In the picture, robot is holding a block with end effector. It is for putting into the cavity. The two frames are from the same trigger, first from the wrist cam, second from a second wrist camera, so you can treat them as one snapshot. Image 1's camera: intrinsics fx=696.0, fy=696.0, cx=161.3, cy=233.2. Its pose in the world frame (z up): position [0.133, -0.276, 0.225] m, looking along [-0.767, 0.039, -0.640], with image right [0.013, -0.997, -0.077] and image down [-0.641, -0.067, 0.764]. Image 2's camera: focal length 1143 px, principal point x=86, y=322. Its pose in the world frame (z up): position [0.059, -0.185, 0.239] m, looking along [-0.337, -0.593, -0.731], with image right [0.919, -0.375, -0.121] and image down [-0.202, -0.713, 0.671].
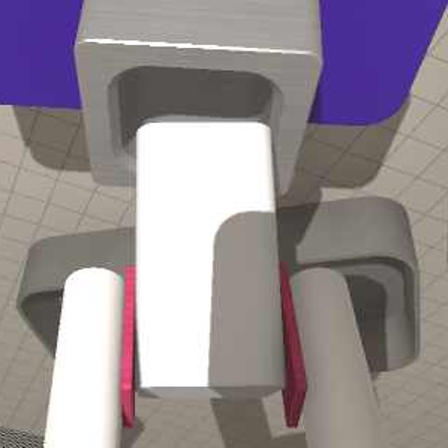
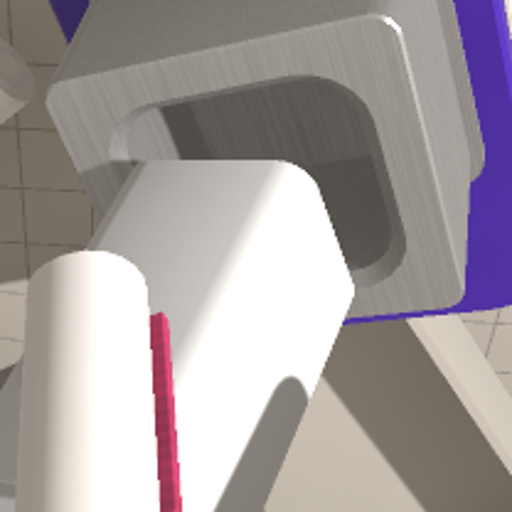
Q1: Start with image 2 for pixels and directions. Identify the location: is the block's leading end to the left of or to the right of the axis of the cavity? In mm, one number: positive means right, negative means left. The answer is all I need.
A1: -0.7
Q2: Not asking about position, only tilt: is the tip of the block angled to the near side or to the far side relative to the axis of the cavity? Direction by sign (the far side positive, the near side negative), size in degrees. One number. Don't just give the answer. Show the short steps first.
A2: Tip at x=242, y=233
20 mm back along its center line: x=186, y=344
If it were straight, that would be at x=216, y=335
The difference has a component of 19.9 px to the far side
At about 5.39 px/mm, that's 19.9 / 5.39 = 3.7 mm
Its back end leans asin(3.7 / 20) = 11° that way, so its tip points to the near side
Answer: -11
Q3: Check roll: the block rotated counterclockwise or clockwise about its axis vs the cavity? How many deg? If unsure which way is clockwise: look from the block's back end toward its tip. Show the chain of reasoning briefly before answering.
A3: Across its tip, its midline runs from x=157, y=229 to x=337, y=237
Matched to the cavity, that would run from x=158, y=230 to x=336, y=236
So it's rolled about 0°
Answer: 0°
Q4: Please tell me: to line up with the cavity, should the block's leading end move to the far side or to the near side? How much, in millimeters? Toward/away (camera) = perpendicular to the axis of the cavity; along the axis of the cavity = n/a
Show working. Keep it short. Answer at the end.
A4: Image 2: tip at x=242, y=233, cavity at x=256, y=200
Image 1: tip at x=201, y=150, cavity at x=193, y=129
Let g be the gap along the axis, d the offset away from image 2's camera, and s the offset to the right in image 2
s ≈ -0.7 mm
In image 2 it looks 4.7 mm out along the axis: 0.64 g + 0.77 d = 4.7
In image 1 it looks 2.1 mm across the axis (right is positive): 0.89 d + 0.46 s = 2.1
Solving: g = 4.1 mm, d = 2.7 mm
Answer: near side, 2.7 mm
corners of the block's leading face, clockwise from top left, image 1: x=135, y=121, x=274, y=121, x=256, y=174, x=139, y=174
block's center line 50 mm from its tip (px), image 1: x=207, y=384
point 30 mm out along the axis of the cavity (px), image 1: x=184, y=247
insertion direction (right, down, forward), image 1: [0.08, -0.85, 0.52]
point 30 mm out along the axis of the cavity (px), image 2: x=218, y=355
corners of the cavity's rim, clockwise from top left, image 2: x=107, y=125, x=345, y=78, x=401, y=273, x=185, y=299
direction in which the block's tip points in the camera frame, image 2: [0.43, -0.75, 0.50]
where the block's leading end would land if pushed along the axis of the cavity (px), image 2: x=247, y=214
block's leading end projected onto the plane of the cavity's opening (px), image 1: x=202, y=135
